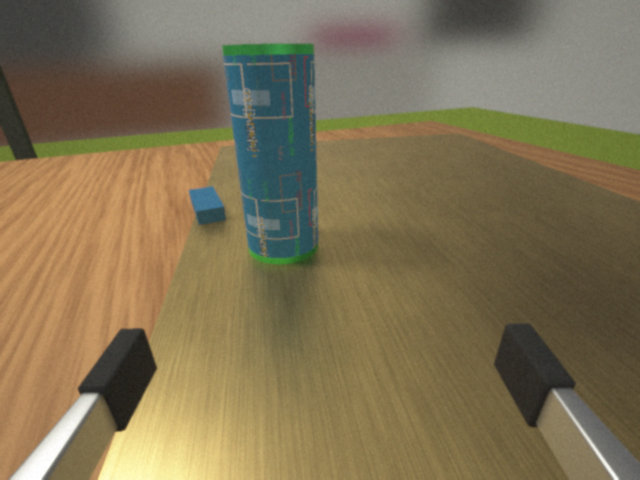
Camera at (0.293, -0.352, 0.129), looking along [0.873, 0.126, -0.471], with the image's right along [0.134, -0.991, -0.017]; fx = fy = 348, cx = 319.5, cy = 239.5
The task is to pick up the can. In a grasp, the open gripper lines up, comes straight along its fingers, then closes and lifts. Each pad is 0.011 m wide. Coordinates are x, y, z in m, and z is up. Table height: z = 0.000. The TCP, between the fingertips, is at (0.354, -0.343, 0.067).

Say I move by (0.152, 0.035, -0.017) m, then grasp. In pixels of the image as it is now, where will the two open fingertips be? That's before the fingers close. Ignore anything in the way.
(237, 192) and (363, 190)

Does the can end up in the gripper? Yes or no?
No

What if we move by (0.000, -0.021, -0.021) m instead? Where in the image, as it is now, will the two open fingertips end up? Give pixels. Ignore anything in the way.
(244, 413) and (564, 410)

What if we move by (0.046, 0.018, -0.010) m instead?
(182, 272) and (403, 269)

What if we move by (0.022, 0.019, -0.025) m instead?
(153, 350) and (401, 347)
